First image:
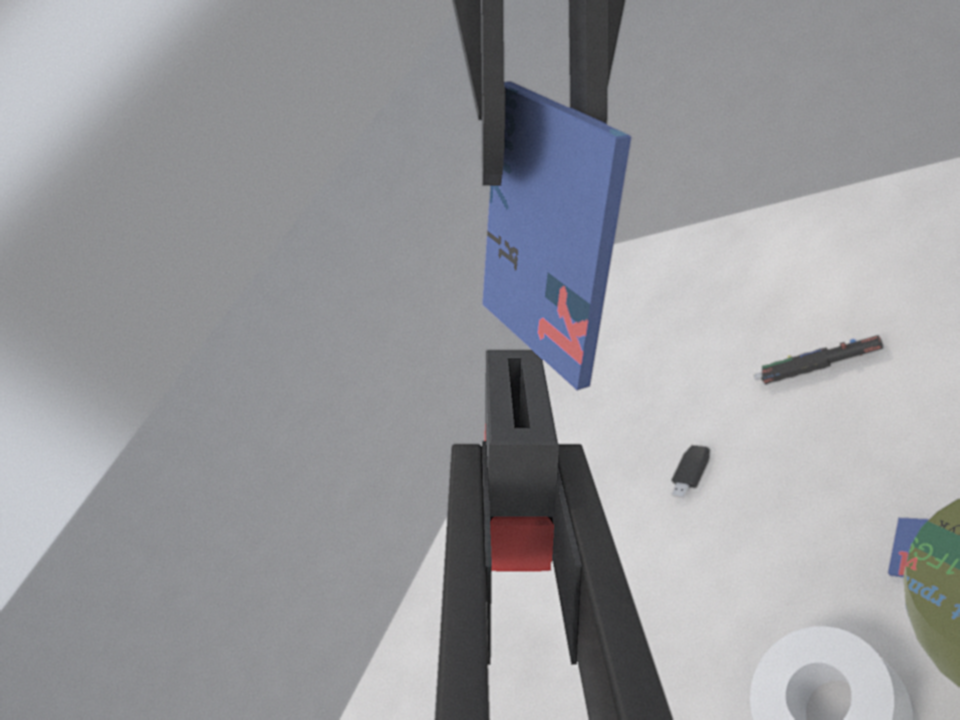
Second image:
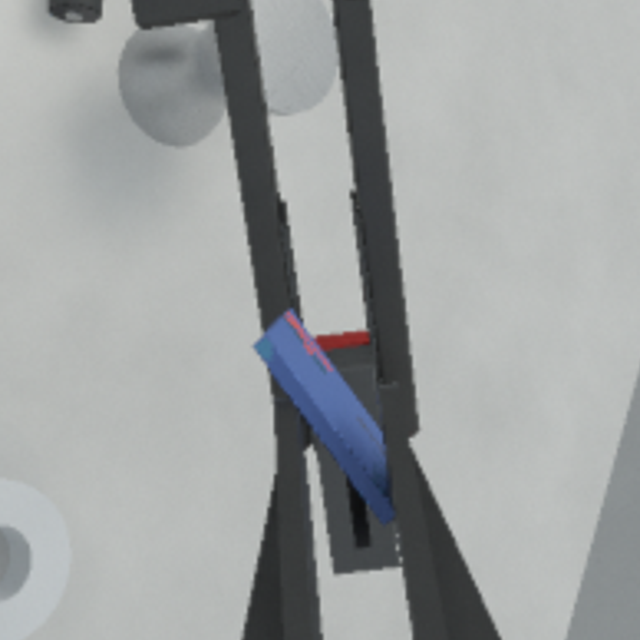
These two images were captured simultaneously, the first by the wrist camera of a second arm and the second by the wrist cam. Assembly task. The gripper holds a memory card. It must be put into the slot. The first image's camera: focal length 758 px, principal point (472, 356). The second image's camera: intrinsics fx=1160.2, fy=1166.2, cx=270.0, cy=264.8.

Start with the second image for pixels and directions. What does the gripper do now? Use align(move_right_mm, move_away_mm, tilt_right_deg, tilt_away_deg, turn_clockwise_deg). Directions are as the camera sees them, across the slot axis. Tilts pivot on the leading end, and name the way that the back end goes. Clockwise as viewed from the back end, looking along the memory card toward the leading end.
align(1.0, 18.5, 3, 7, 29)
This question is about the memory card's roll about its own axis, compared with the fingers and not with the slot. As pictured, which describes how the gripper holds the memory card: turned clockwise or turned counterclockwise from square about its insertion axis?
It's held turned counterclockwise from square.
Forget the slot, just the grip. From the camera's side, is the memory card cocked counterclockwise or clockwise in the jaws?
counterclockwise
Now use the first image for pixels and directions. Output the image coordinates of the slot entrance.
(518, 390)
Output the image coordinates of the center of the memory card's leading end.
(531, 343)
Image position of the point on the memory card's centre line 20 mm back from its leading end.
(547, 205)
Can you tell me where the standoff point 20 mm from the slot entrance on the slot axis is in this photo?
(521, 279)
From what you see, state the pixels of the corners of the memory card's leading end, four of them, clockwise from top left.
(482, 305), (494, 302), (590, 388), (576, 392)
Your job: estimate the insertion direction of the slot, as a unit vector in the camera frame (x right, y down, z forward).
[0.00, 0.90, 0.44]
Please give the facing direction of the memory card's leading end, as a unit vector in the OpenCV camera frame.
[-0.05, 0.84, 0.54]
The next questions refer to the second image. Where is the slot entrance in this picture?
(353, 472)
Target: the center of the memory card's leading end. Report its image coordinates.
(337, 385)
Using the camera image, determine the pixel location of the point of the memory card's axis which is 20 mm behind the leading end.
(330, 411)
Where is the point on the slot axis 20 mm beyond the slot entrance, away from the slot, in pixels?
(358, 521)
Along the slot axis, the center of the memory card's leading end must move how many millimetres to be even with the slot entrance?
17.6 mm
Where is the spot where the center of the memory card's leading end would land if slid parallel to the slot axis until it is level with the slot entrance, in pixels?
(335, 354)
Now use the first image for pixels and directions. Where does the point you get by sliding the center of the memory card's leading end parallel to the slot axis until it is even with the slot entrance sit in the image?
(527, 451)
